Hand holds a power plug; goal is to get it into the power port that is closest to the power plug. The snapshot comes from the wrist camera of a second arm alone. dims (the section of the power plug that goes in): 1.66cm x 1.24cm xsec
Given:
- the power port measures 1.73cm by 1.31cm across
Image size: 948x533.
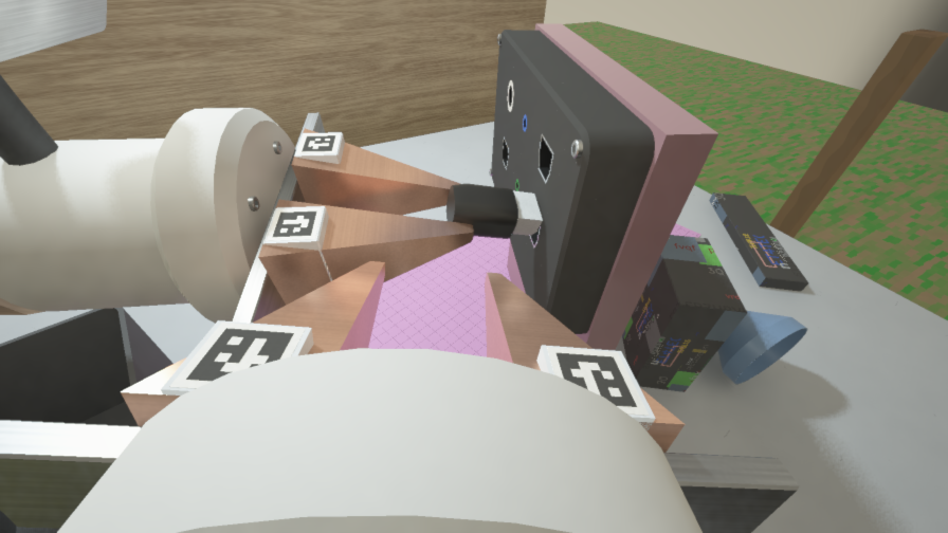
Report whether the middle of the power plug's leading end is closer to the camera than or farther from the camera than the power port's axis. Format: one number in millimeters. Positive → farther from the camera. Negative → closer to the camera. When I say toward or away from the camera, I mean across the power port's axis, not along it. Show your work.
Leading end at (533, 216), power port at (533, 227)
Gap along the axis ≈ 2.6 mm
Pushed straight in, it lands at (539, 216)
Its miss has a component of 6.2 px closer to the camera
Scale that way ≈ 0.59 px/mm
Offset = 6.2 / 0.59 = 10.5 mm
Answer: -10.5
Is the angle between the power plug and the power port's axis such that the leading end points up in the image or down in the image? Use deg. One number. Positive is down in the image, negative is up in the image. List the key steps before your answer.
Leading end at (533, 216)
30 mm back along its center line: (468, 209)
If it were straight, that would be at (466, 219)
The difference has a component of 9.3 px up in the image
At about 2.34 px/mm, that's 9.3 / 2.34 = 4.0 mm
Its back end leans asin(4.0 / 30) = 8° that way, so its leading end points down in the image
Answer: 8
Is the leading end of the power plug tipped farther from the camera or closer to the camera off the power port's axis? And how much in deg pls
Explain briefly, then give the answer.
If it were straight, the power plug would be seen about 75° from end-on
It's seen about 66° from end-on
Its back end leans 75 - 66 = 9° closer to the camera, so its leading end points farther from the camera
Answer: 9° farther
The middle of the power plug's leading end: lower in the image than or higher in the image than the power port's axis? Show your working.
Leading end at (533, 216), power port at (533, 227)
Gap along the axis ≈ 2.6 mm
Pushed straight in, it lands at (539, 216)
Its miss has a component of 11.0 px up in the image
Scale that way ≈ 2.18 px/mm
Offset = 11.0 / 2.18 = 5.0 mm
Answer: higher
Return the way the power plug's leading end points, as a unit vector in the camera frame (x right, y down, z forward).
[0.96, 0.06, 0.26]
